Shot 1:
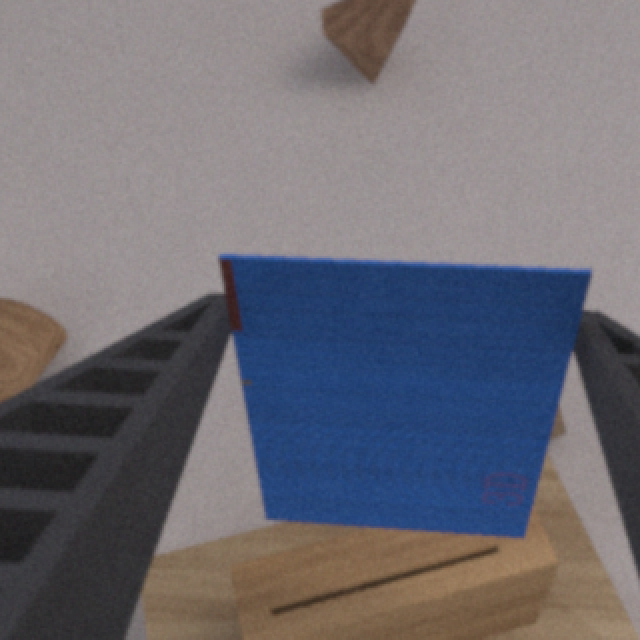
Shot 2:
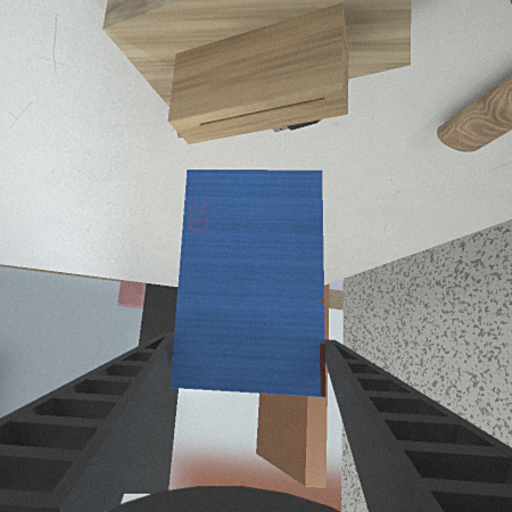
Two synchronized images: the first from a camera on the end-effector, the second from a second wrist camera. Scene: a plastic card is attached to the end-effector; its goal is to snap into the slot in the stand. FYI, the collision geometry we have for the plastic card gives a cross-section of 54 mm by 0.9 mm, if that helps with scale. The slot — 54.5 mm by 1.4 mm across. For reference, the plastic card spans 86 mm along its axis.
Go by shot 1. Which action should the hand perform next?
Turn the plastic card 20.2° counterclockwise, as seen from its tail end. Then push it straight in.
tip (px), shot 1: [393, 527]
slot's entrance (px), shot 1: [387, 578]
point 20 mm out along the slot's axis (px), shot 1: [391, 539]
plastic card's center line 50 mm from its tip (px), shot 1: [397, 397]
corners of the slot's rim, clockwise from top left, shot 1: [275, 606], [493, 546], [495, 552], [277, 613]
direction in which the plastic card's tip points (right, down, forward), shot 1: [0.05, 0.72, 0.69]
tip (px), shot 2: [253, 170]
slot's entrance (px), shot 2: [257, 113]
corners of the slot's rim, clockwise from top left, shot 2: [200, 124], [321, 98], [322, 101], [201, 126]
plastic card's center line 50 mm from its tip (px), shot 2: [249, 291]
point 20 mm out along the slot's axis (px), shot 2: [254, 156]
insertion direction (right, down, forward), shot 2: [0.09, -0.97, 0.23]
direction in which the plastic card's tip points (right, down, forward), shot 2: [0.06, -0.97, 0.25]
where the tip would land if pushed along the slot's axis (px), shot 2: [257, 113]
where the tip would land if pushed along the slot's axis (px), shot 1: [388, 579]

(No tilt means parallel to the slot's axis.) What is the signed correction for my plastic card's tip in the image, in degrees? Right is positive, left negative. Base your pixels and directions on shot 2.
1.8°

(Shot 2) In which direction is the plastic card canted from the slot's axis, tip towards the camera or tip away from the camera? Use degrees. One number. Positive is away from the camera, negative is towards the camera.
0.8
